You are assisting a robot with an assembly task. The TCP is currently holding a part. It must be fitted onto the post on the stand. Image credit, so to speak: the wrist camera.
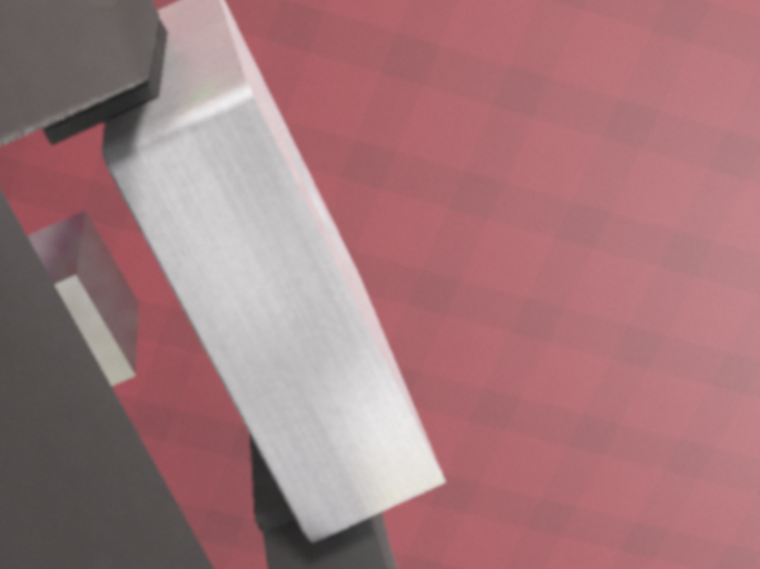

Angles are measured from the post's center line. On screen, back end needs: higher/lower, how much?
Lower, 1.8°

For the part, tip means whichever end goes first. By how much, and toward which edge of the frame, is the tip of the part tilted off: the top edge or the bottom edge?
1.8° toward the bottom edge

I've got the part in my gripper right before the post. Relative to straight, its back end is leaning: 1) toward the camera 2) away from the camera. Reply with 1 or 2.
2

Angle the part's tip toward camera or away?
away
